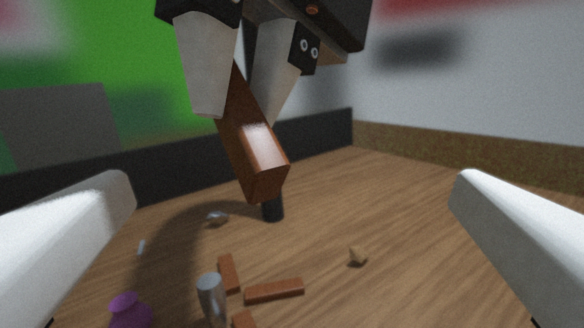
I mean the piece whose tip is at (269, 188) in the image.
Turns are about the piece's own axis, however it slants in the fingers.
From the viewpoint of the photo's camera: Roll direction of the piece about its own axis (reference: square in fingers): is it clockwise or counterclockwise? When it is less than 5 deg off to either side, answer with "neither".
Counterclockwise
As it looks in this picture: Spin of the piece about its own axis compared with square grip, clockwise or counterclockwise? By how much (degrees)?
Counterclockwise, 31 deg
